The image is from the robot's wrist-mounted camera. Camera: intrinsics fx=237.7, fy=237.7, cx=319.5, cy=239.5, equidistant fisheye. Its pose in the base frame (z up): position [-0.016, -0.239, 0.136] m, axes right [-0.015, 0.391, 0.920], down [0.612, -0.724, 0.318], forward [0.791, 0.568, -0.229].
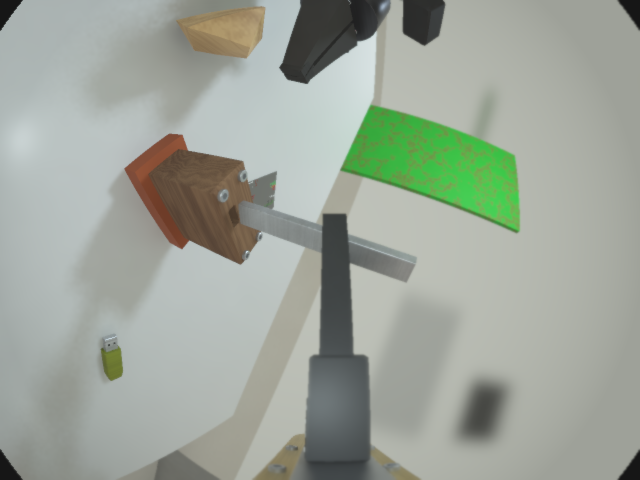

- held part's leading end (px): [242, 212]
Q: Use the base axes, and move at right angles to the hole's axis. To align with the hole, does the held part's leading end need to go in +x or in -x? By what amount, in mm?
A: 2 mm +x
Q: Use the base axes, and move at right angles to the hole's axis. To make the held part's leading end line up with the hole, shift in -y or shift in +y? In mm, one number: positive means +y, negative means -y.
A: -3
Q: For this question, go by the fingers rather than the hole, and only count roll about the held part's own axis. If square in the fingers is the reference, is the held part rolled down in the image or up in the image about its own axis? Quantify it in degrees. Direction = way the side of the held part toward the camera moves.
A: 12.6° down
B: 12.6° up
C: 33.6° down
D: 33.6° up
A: B
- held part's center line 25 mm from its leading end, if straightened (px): [281, 225]
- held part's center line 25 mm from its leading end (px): [281, 225]
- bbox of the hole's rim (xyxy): [228, 205, 240, 228]
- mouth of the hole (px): [234, 216]
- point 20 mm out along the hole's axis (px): [264, 227]
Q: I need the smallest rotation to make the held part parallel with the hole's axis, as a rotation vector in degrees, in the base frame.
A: [0, 1, 0]
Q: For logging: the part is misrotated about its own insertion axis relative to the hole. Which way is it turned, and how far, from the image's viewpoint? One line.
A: clockwise 13.3 degrees
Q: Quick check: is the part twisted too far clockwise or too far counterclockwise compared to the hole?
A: clockwise
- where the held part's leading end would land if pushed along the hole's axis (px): [236, 210]
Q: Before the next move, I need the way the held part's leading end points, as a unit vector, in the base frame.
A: [0.01, 0.01, -1.00]
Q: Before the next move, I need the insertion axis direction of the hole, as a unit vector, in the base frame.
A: [0.00, 0.00, -1.00]
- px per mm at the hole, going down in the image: 1.8
